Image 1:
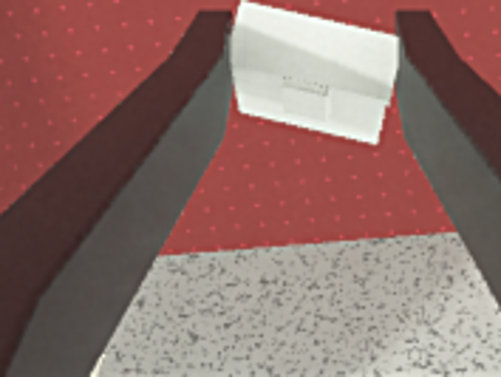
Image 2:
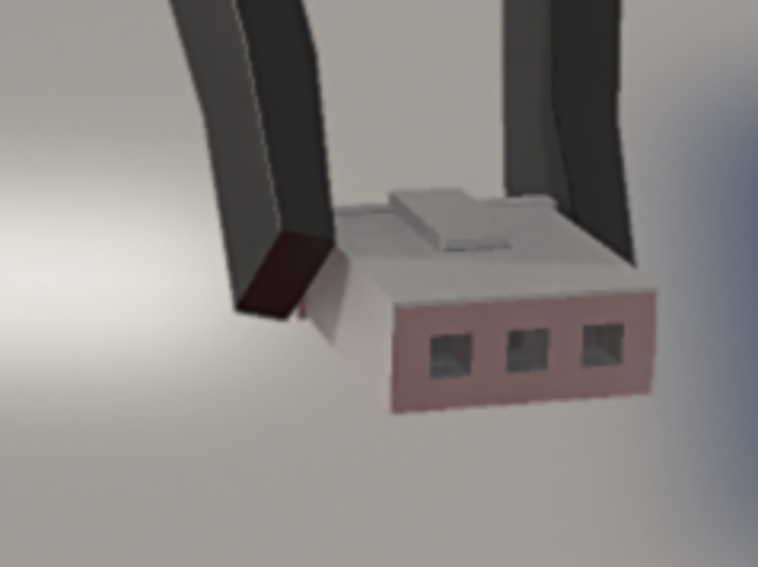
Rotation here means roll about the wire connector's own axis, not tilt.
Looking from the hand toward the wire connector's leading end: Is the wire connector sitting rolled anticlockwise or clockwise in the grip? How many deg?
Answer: Clockwise, 14°
